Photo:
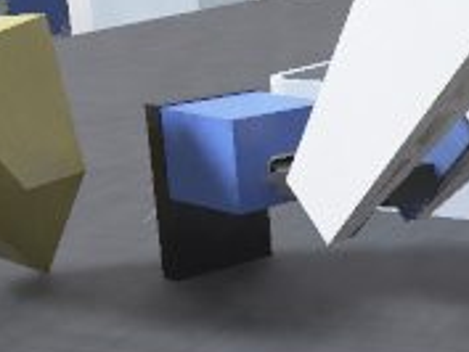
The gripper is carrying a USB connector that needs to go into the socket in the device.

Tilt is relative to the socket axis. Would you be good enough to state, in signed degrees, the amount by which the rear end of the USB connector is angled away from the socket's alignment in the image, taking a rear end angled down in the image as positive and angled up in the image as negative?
-5.1°

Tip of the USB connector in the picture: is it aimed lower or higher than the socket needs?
lower

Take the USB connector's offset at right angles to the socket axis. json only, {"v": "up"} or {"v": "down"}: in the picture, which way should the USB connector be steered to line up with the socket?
{"v": "up"}

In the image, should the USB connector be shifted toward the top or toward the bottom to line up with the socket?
Toward the top

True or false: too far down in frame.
True

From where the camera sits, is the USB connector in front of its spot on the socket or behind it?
in front

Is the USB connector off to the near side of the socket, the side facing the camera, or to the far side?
near

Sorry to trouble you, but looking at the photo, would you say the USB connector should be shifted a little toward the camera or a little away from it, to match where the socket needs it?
away
